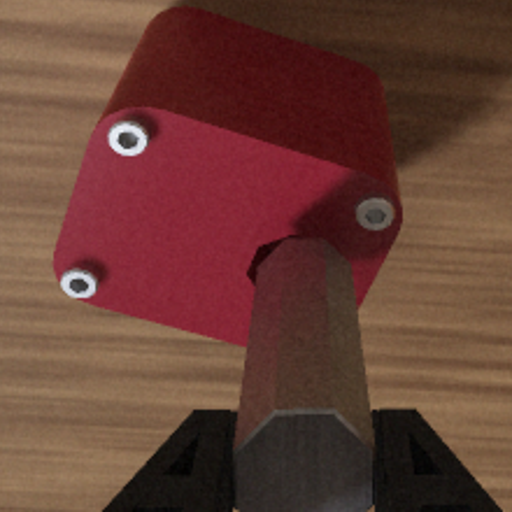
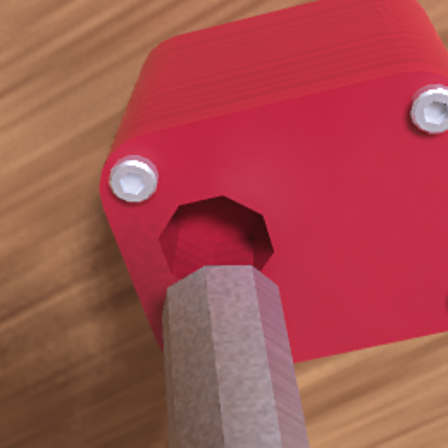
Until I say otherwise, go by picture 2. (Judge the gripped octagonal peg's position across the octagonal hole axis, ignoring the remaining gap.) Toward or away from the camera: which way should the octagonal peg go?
Toward the camera
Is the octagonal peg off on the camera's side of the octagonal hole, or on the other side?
the other side
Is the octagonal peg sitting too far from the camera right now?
Yes
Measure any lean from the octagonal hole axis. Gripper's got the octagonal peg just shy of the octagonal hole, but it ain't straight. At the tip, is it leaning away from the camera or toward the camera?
Toward
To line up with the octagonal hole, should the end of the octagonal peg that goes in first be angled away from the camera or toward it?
away
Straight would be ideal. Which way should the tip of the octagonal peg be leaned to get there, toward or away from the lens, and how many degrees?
Away from the lens, 14.3°
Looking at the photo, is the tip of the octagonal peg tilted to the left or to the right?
To the left.
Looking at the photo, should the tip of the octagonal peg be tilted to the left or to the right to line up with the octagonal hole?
To the right.
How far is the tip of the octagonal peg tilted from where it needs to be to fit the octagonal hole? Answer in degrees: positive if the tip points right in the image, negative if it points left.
-10.6°
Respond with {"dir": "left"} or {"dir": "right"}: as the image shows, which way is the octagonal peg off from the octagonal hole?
{"dir": "right"}
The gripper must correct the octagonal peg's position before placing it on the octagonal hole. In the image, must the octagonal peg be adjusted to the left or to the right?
To the left
